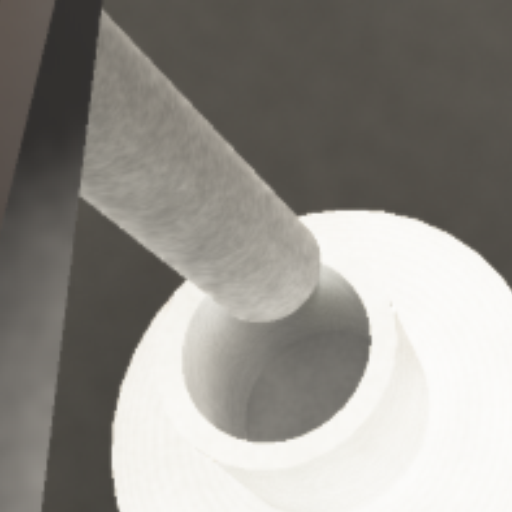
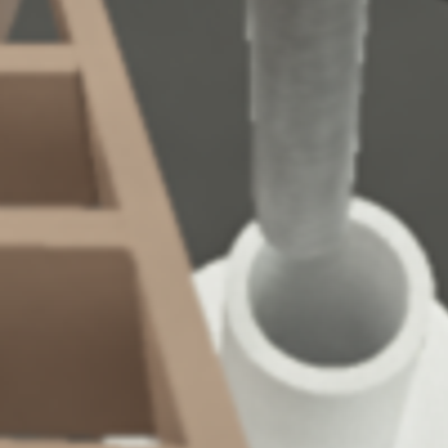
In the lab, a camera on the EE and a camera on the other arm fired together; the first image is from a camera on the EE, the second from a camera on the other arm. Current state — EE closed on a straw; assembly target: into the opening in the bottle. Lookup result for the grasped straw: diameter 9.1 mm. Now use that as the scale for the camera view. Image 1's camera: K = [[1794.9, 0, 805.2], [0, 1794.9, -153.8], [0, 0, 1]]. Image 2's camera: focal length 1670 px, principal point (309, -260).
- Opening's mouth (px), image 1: (276, 347)
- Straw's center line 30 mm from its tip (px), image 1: (148, 159)
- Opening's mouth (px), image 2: (328, 289)
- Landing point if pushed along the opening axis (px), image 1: (285, 295)
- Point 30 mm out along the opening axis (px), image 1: (206, 258)
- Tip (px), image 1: (267, 268)
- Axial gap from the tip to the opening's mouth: 9.4 mm
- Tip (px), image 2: (302, 211)
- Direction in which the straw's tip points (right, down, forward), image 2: [-0.01, 0.64, 0.77]
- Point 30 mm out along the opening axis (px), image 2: (358, 128)
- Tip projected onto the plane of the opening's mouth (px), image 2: (295, 258)
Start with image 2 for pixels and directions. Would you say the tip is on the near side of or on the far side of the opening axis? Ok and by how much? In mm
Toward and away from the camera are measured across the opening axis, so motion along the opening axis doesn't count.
Far side, 2.6 mm
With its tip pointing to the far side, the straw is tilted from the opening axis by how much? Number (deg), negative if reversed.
5
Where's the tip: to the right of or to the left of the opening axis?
Left
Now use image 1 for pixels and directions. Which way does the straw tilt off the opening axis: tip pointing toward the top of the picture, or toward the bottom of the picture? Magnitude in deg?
0 degrees
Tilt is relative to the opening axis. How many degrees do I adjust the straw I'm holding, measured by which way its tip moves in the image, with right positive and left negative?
-6°
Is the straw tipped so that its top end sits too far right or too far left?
left
